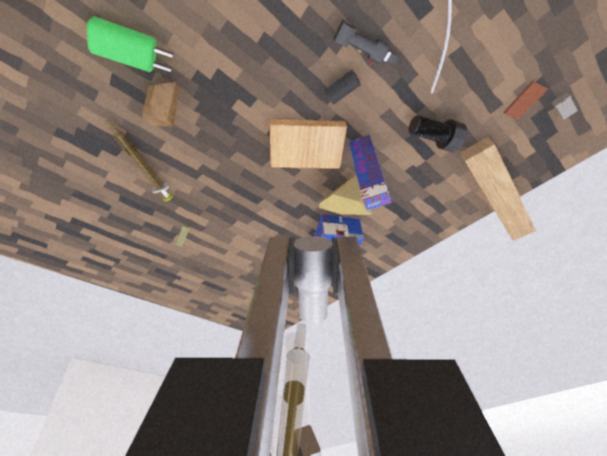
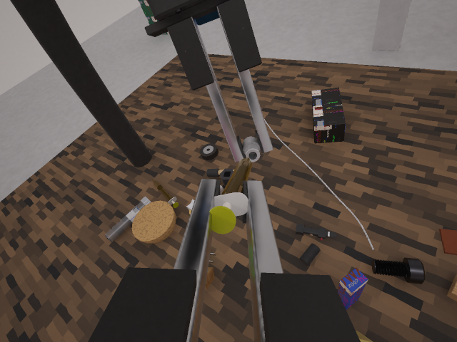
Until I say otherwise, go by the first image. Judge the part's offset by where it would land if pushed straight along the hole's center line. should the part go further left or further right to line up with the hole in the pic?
further right
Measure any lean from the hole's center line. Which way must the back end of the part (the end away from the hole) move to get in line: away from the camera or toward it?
Away from the camera
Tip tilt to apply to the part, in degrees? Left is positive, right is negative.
+7°
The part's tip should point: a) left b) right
a
